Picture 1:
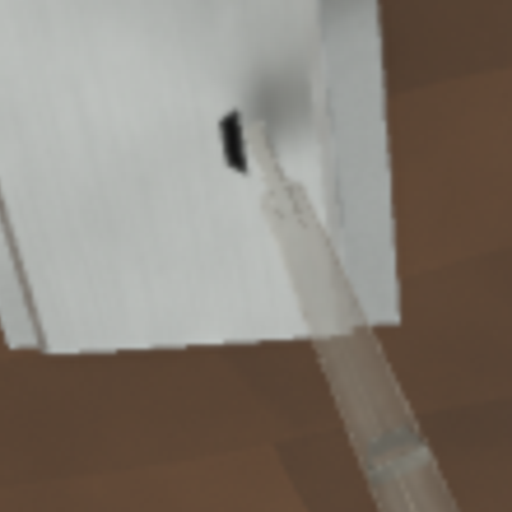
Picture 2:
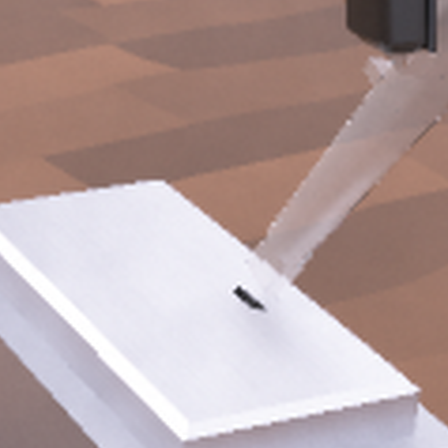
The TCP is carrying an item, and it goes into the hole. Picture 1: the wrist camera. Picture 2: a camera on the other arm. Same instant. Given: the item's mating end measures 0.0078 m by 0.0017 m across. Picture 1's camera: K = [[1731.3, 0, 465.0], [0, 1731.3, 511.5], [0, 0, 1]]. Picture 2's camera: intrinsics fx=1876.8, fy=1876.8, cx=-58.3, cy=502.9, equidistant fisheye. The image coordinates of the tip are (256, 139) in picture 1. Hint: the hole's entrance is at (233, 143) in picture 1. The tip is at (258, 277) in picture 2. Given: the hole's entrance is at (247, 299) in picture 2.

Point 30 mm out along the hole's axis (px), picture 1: (228, 371)
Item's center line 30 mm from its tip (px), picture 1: (379, 421)
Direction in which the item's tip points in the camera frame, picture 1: [-0.40, -0.90, 0.19]
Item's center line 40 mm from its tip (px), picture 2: (430, 72)
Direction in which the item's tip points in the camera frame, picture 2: [-0.45, 0.58, 0.68]
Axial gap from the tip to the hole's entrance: 2 mm
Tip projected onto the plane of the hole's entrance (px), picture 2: (257, 290)
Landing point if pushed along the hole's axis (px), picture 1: (257, 126)
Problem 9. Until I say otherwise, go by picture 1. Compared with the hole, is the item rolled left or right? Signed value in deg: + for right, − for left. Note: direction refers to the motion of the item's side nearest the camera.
-7
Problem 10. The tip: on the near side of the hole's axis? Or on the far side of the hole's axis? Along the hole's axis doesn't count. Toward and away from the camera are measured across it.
Near side
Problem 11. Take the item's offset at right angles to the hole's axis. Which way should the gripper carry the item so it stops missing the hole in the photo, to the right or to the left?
It should carry it to the left.
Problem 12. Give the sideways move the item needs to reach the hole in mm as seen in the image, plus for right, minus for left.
-2 mm
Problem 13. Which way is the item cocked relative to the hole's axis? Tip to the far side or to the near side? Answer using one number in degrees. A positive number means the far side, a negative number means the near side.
-23
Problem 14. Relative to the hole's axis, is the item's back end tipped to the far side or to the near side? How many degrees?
Far side, 23 degrees
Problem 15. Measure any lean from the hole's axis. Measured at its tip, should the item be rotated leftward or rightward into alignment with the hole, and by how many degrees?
Rightward, 22°
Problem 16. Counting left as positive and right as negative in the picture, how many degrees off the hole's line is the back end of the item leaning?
-22°
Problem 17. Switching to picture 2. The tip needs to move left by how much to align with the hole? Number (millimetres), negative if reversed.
1
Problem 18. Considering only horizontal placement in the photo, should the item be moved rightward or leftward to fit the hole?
It should be moved leftward.
